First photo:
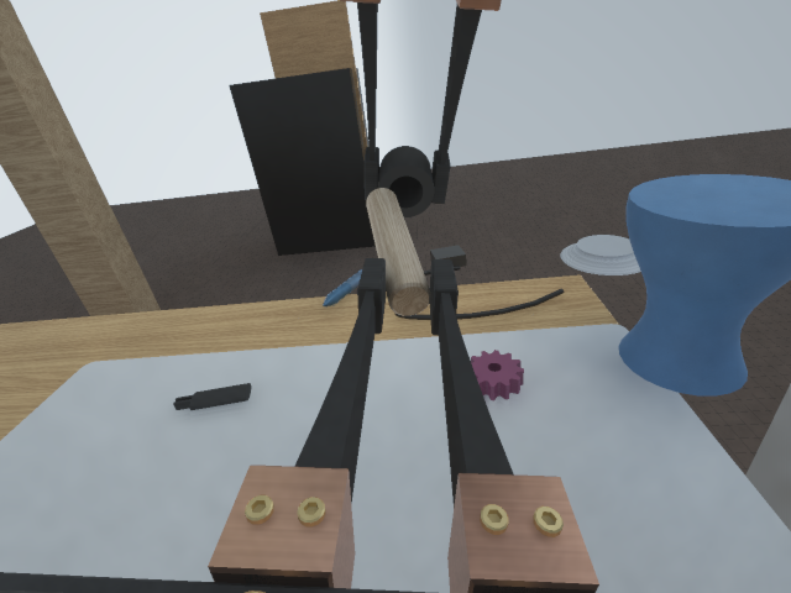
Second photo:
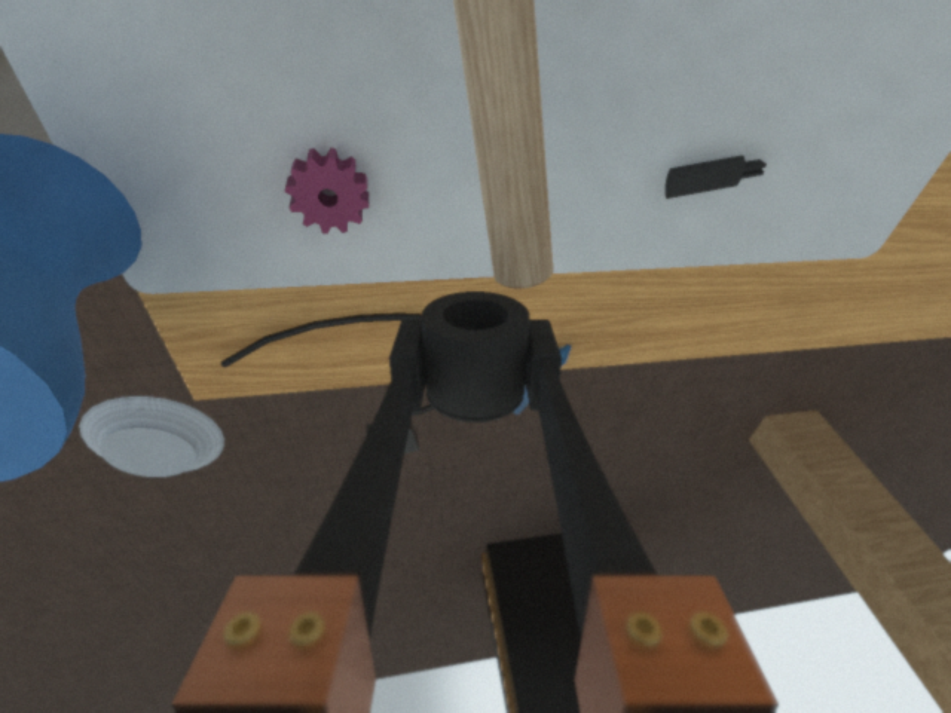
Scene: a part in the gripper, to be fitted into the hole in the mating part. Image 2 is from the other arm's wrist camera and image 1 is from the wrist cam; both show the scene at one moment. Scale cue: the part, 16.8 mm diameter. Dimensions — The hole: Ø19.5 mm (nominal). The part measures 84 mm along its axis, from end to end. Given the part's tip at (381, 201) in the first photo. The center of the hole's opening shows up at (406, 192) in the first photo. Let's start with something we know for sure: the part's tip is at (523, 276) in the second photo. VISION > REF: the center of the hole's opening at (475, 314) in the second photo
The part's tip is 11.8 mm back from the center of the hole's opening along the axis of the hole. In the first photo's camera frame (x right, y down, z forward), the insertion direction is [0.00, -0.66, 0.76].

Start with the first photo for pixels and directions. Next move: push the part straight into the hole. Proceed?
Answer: Not yet. Tilt the part's rear end 9° left, pivoting on its tip. Move the part 1.36 cm right. Then guide it straight in.
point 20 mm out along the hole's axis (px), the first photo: (406, 209)
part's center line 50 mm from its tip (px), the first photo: (396, 252)
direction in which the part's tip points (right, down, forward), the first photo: [-0.16, -0.63, 0.76]
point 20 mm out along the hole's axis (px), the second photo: (475, 249)
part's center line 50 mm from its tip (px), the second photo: (501, 74)
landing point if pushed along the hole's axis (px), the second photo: (521, 313)
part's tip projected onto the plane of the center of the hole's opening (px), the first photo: (381, 191)
